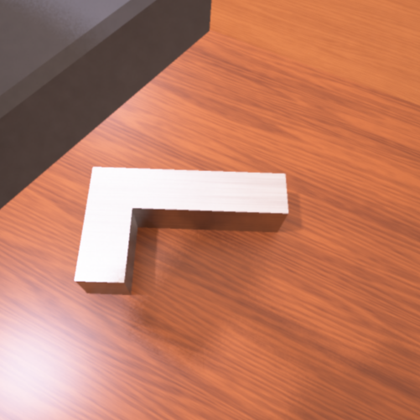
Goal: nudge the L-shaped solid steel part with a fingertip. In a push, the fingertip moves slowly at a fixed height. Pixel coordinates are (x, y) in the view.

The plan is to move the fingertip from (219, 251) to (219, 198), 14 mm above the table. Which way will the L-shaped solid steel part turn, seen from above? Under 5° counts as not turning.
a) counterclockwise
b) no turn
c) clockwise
a
